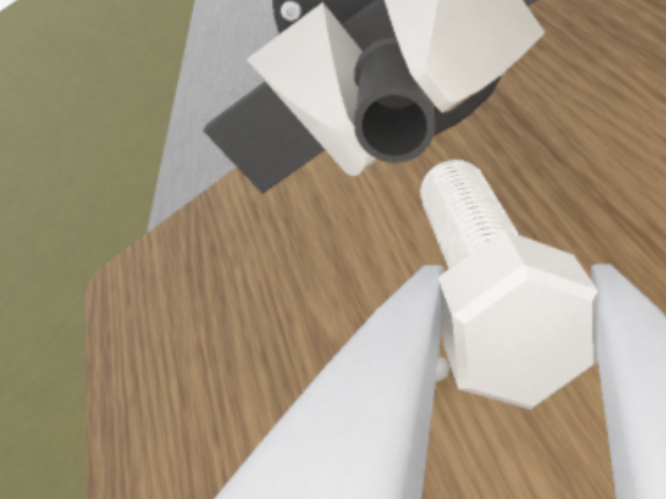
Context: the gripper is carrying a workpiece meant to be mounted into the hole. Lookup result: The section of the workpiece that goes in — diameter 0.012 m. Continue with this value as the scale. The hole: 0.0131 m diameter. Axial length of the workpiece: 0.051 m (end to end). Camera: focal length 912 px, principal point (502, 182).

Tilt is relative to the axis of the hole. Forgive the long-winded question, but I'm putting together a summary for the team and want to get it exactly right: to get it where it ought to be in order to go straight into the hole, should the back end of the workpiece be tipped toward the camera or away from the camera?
Away

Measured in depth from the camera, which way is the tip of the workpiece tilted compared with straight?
Away from the camera

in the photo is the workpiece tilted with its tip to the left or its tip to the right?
left

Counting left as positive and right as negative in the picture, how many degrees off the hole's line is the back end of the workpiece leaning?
-8.4°

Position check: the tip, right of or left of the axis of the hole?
right

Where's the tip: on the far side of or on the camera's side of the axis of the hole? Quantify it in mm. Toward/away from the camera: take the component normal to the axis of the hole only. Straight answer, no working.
1.6 mm to the far side

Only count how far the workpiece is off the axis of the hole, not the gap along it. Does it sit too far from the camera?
Yes.
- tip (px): (453, 190)
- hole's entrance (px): (394, 125)
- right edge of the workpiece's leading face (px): (485, 187)
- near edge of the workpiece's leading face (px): (452, 159)
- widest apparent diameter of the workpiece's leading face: 66 px
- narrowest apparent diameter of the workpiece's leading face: 59 px
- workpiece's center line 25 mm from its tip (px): (484, 253)
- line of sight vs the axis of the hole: 21.5 degrees
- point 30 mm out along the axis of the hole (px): (392, 190)
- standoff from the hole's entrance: 27.6 mm
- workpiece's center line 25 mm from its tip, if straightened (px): (460, 261)
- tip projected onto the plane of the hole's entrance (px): (446, 131)
